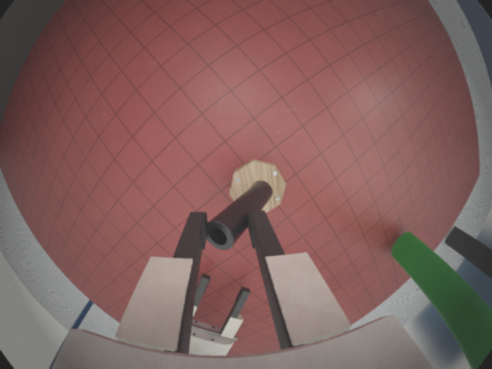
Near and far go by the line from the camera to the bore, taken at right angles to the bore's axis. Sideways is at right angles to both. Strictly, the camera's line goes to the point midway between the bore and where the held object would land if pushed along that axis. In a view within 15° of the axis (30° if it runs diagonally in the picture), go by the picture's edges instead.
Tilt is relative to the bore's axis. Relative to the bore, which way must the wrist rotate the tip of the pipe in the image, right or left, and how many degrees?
Left, 25.3 degrees
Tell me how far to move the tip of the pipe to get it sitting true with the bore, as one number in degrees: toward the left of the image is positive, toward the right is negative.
25.3°
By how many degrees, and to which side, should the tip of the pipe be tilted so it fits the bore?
25.3° to the left
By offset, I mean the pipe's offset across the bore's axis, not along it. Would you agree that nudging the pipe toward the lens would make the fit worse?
Yes
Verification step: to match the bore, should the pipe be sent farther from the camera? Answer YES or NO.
YES
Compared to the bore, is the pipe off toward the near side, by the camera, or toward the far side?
Toward the near side, 3 mm.
